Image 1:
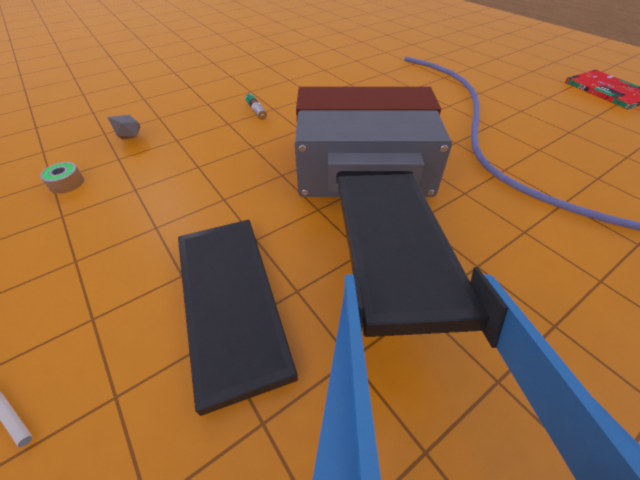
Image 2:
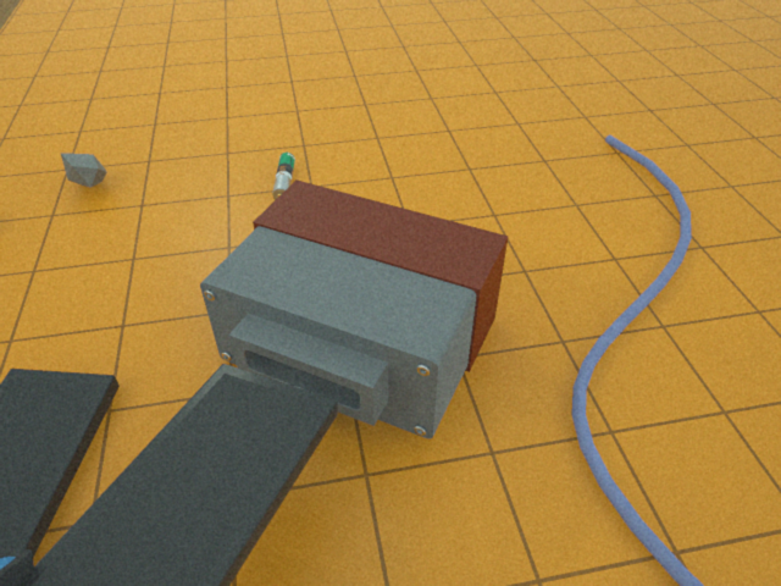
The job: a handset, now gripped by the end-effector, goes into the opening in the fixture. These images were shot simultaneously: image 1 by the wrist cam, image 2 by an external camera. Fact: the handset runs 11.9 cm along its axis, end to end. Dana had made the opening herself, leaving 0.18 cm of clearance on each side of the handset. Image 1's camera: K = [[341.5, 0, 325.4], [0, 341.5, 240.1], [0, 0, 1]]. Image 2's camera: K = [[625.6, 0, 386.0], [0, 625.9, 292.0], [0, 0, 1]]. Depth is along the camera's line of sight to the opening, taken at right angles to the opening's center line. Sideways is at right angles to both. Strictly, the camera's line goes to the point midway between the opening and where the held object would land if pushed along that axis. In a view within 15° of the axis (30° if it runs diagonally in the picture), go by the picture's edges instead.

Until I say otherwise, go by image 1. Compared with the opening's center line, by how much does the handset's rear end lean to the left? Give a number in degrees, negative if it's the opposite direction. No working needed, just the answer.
-5
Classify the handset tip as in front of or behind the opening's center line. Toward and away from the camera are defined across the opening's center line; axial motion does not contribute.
in front
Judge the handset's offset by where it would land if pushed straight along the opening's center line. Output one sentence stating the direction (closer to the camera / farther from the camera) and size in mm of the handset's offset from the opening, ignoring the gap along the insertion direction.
The handset is 8.0 mm closer to the camera.
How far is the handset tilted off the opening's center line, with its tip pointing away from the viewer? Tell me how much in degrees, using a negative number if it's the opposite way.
+8
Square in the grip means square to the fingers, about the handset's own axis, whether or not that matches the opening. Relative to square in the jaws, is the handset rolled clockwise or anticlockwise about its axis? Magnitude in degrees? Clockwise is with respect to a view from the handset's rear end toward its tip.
0°
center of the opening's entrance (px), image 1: [374, 178]
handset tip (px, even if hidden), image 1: [375, 180]
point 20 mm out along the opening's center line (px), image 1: [377, 197]
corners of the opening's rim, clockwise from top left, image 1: [336, 171], [413, 171], [410, 185], [336, 185]
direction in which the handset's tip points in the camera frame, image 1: [-0.06, -0.63, 0.77]
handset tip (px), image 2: [279, 388]
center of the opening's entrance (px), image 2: [300, 380]
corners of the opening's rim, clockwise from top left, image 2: [243, 349], [359, 392], [360, 411], [248, 368]
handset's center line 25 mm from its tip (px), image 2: [244, 433]
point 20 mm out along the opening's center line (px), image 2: [274, 417]
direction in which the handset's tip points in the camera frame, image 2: [0.36, -0.52, 0.77]
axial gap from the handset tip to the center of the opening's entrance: 12.4 mm
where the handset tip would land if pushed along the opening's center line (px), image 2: [295, 366]
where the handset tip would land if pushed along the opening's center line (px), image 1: [373, 169]
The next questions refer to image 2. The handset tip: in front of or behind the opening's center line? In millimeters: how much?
6.3 mm in front
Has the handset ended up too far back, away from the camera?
No
